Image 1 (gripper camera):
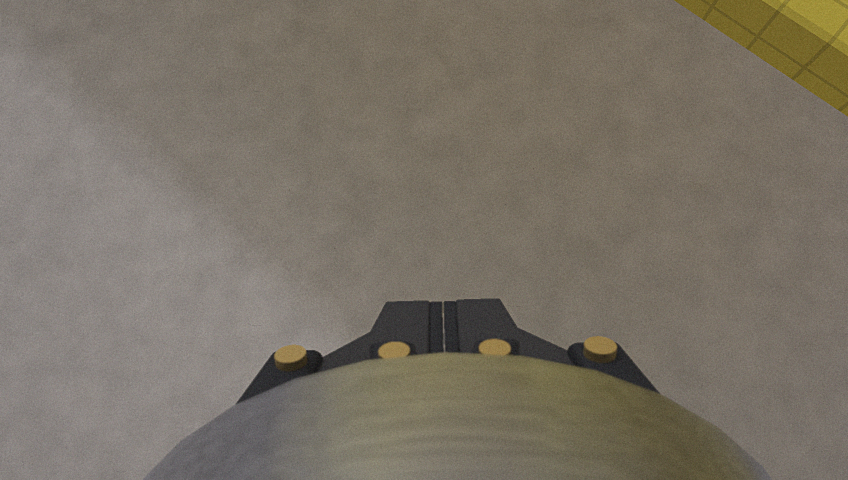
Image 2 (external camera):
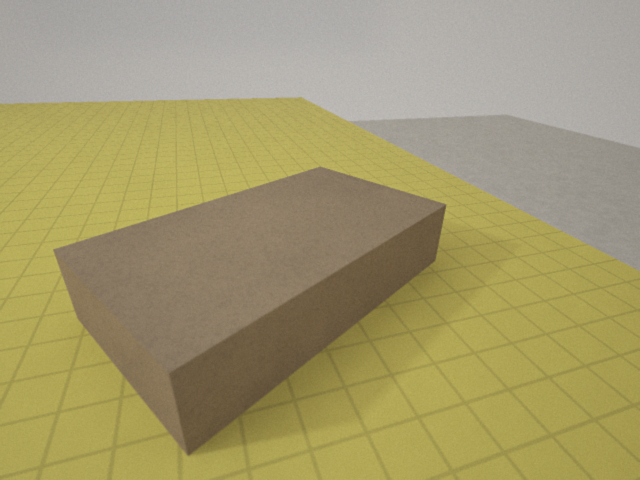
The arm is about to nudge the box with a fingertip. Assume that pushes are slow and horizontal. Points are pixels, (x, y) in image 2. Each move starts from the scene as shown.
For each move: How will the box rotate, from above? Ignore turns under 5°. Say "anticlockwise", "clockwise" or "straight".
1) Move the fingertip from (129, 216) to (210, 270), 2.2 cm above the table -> anticlockwise
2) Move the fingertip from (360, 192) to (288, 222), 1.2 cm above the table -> anticlockwise
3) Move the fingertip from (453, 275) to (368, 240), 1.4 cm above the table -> anticlockwise
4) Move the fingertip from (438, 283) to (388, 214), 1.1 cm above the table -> anticlockwise
